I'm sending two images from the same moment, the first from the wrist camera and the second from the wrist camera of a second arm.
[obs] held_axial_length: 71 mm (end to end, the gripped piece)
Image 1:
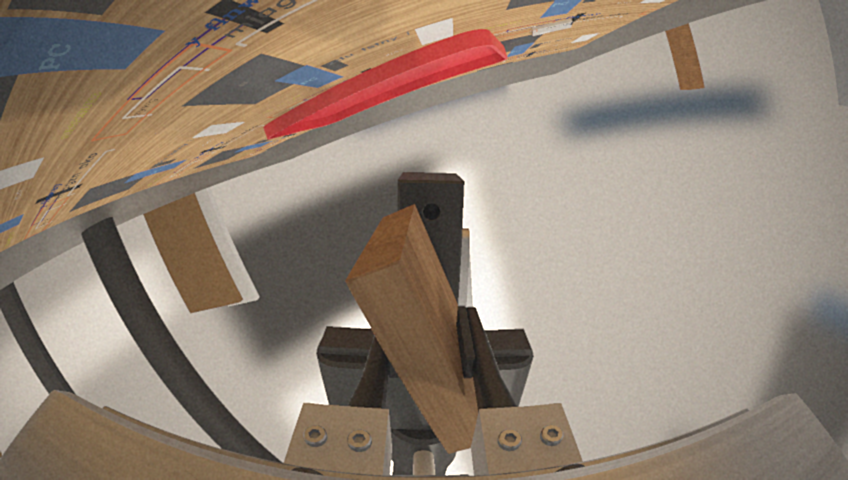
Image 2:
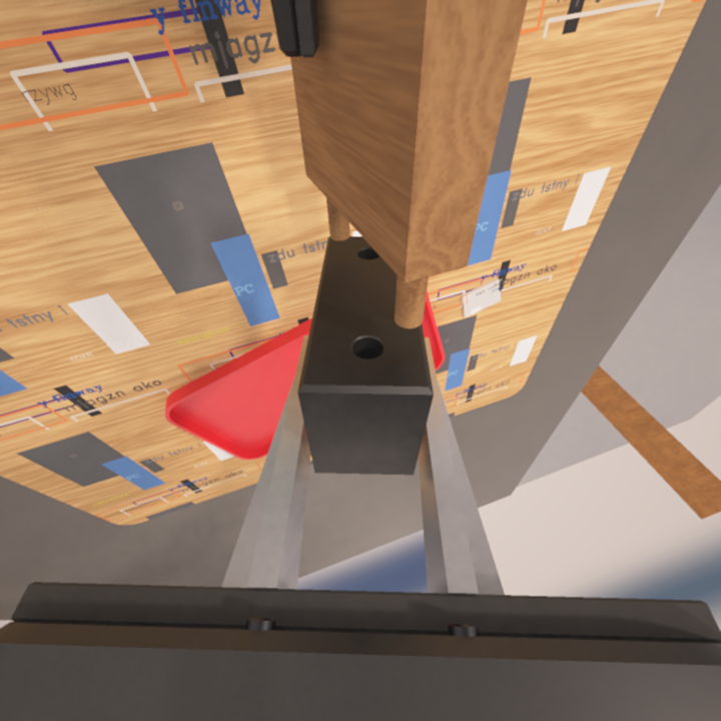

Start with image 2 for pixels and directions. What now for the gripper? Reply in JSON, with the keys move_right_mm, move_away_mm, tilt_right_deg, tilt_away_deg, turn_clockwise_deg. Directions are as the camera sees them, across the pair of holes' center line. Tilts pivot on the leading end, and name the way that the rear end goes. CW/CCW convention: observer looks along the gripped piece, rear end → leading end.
{"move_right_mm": 0.0, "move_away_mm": 0.2, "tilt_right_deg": 2, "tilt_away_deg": 1, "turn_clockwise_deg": 24}

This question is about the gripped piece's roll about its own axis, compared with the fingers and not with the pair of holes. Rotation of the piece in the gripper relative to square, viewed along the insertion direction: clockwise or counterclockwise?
Counterclockwise

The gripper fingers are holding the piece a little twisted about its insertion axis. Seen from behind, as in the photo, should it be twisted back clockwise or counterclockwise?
Clockwise
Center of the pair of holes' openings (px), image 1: (430, 260)
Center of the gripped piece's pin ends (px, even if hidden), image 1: (430, 266)
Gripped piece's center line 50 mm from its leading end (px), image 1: (429, 331)
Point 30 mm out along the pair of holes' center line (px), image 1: (432, 290)
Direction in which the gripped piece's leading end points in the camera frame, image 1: [0.02, -0.29, 0.96]
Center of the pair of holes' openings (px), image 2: (368, 292)
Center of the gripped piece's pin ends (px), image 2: (368, 272)
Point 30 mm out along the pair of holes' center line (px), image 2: (370, 170)
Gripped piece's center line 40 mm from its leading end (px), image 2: (366, 66)
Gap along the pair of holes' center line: 6 mm
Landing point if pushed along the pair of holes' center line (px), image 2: (368, 292)
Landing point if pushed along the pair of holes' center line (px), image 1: (430, 260)

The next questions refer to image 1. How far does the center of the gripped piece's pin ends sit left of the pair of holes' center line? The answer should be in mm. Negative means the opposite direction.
0
